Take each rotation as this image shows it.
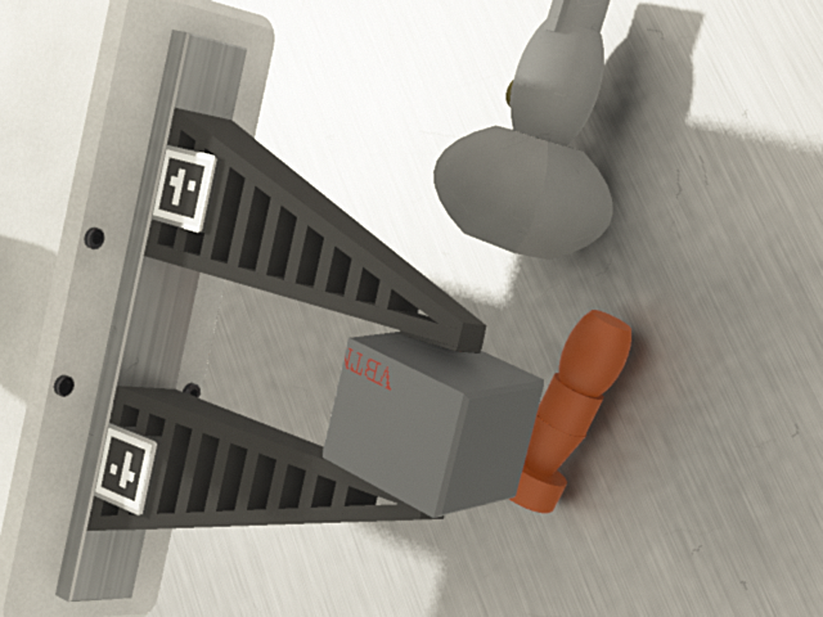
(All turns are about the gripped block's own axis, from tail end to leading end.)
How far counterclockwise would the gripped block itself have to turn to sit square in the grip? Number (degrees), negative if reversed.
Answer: -9
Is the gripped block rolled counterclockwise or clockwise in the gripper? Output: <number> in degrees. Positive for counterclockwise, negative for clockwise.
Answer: 9
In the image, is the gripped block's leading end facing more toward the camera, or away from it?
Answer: Toward
